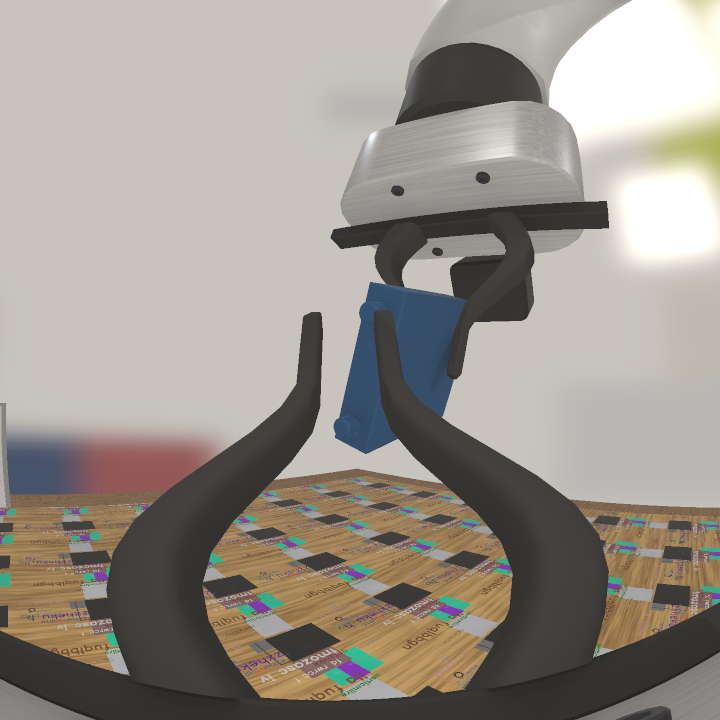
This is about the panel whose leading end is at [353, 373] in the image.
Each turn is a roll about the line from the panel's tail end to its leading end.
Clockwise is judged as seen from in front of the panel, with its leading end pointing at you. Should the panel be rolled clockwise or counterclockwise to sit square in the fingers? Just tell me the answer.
counterclockwise
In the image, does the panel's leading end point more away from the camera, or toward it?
toward
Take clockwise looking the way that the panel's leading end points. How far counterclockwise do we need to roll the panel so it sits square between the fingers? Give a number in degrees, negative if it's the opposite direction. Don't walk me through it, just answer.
-16
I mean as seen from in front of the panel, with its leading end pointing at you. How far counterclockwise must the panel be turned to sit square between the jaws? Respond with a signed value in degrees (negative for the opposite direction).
16
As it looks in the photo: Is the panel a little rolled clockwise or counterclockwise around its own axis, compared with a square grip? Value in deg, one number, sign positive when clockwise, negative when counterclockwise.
16
